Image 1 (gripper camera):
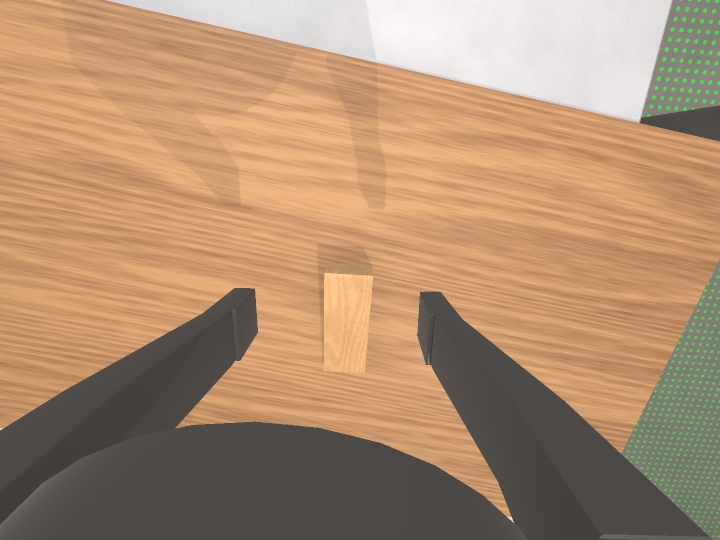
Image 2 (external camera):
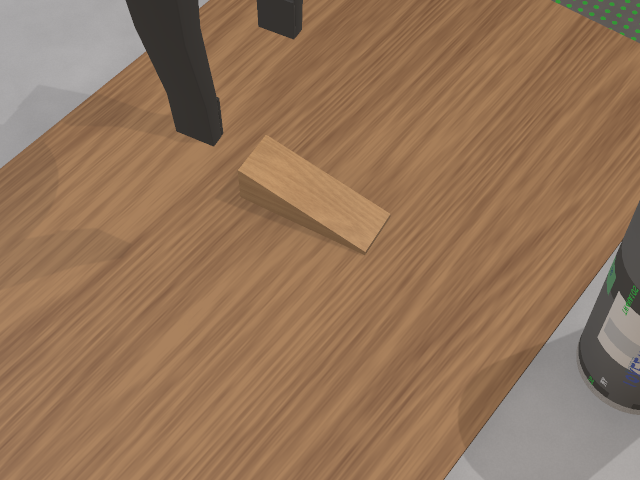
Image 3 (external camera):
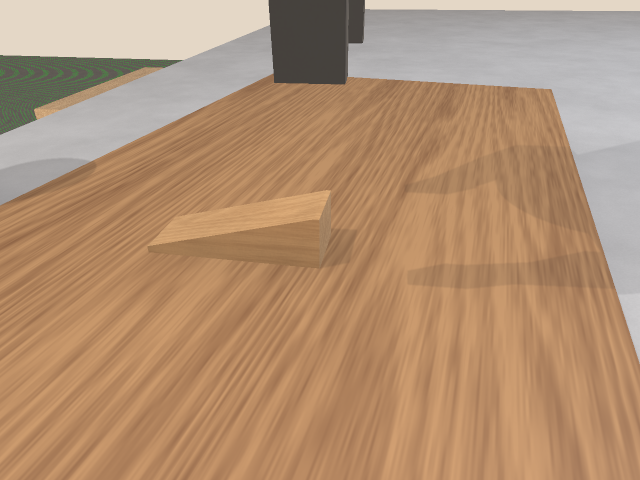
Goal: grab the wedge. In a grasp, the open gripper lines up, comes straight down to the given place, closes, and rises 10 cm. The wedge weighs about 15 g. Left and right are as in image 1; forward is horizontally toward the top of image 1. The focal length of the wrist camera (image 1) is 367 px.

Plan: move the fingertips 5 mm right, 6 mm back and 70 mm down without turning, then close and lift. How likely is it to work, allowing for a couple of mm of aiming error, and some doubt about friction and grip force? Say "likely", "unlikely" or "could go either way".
likely

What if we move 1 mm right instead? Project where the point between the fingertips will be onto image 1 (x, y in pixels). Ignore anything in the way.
(338, 312)

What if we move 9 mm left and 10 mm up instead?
(312, 322)

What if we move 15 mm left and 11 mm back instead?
(302, 336)

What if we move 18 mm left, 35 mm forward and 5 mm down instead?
(289, 226)
